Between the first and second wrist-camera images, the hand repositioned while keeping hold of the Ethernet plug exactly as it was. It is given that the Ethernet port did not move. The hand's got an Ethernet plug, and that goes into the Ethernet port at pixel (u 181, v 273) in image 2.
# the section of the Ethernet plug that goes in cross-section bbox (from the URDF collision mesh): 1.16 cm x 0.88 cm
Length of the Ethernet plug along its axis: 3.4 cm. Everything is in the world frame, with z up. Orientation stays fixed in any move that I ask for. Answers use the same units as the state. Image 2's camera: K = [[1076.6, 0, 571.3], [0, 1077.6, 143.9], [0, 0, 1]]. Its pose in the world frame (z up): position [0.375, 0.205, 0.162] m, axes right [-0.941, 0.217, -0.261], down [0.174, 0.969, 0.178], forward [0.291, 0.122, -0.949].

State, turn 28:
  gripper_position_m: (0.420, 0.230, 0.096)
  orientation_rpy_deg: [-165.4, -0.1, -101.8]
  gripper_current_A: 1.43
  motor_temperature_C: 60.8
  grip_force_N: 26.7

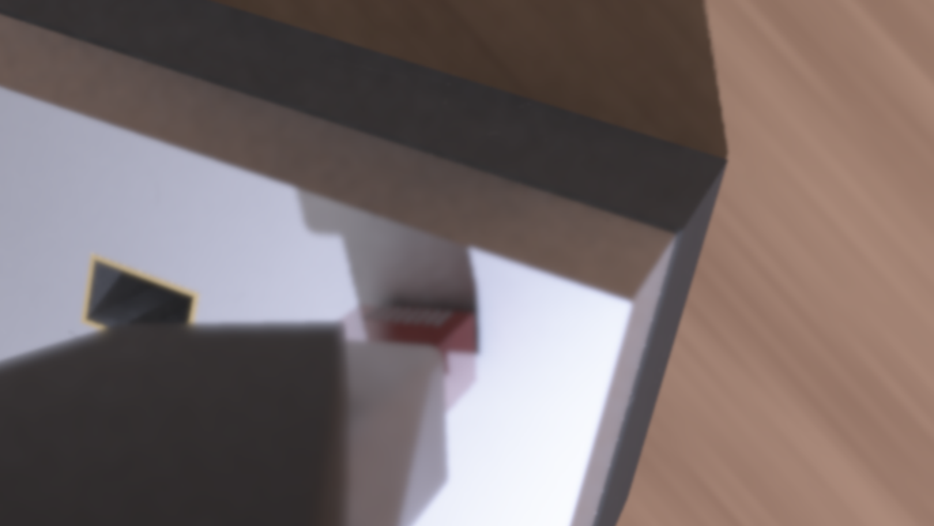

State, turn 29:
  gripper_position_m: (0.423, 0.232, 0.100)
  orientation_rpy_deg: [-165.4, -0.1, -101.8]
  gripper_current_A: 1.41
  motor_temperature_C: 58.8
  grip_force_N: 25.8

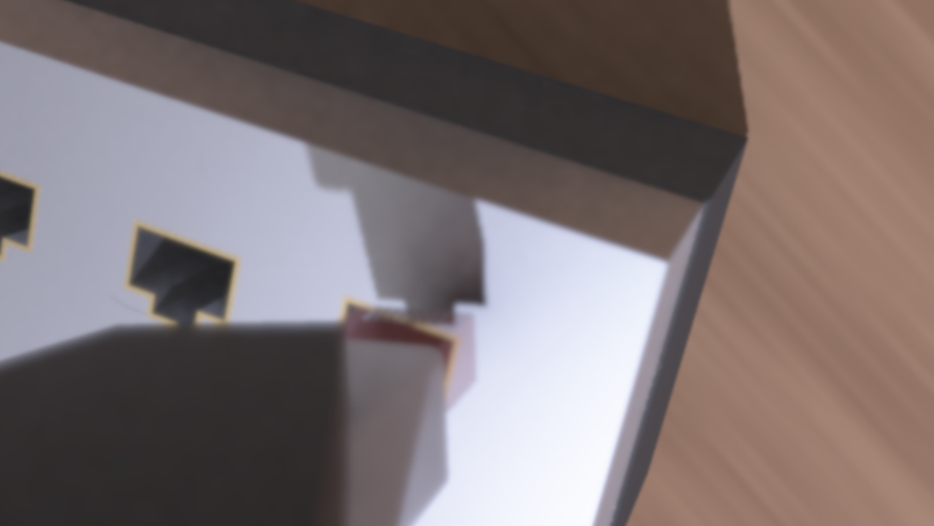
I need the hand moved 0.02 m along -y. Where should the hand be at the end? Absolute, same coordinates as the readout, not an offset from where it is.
(0.423, 0.212, 0.100)
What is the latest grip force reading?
25.8 N
